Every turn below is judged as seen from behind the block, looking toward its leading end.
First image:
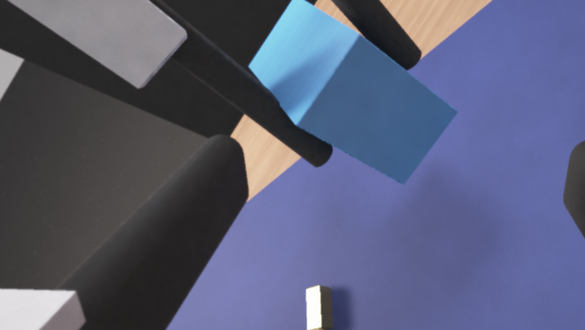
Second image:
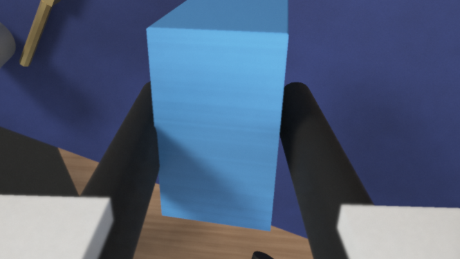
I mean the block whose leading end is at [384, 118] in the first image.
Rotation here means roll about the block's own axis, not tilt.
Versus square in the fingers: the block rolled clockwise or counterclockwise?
Clockwise
